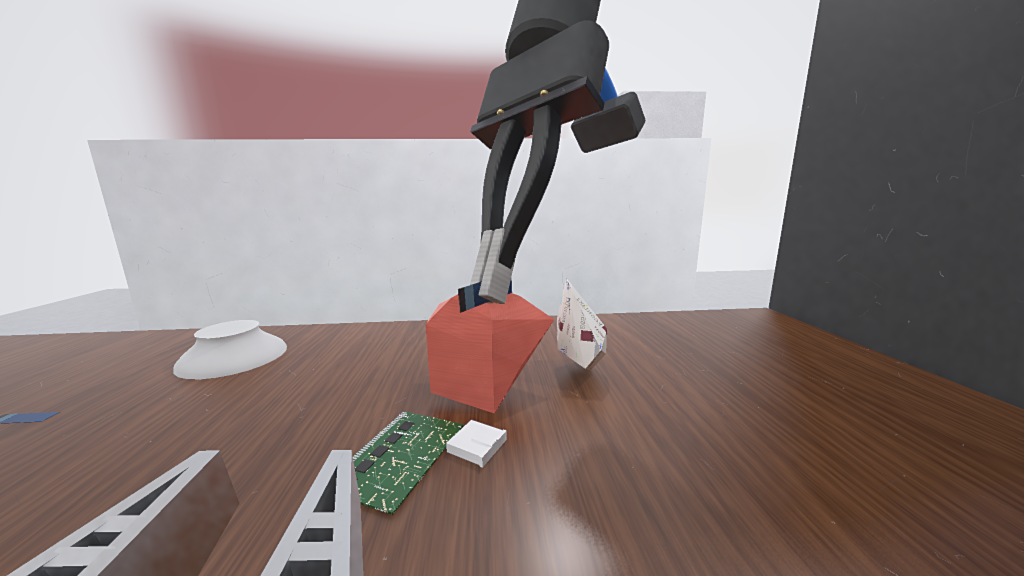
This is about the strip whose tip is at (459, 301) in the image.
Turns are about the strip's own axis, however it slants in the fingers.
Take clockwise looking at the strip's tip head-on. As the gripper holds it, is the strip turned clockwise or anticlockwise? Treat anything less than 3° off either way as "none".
Clockwise
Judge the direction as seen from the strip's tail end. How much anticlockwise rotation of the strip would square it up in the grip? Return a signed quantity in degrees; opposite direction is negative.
-9
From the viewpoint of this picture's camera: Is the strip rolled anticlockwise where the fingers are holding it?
No
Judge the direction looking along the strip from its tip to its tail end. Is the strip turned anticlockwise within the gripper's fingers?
No
